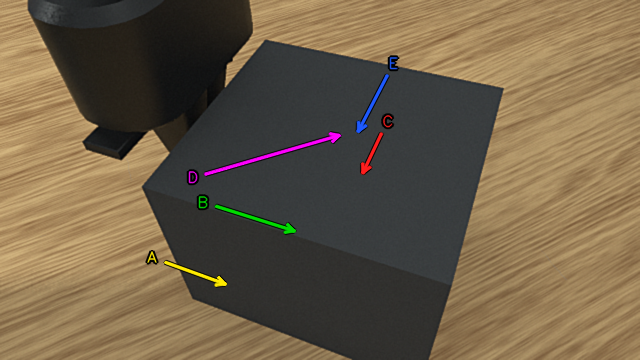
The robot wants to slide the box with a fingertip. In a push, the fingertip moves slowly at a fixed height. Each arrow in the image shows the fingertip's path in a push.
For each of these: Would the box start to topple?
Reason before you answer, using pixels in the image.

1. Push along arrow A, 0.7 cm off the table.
Center of mass: (337, 200)
Path: (165, 262) to (224, 283)
The push is 0.7 cm up, and the edge of the base is 7.8 cm past the center of mass.
Tipping takes table friction over about 11.1, and most tables have less.
Answer: No.
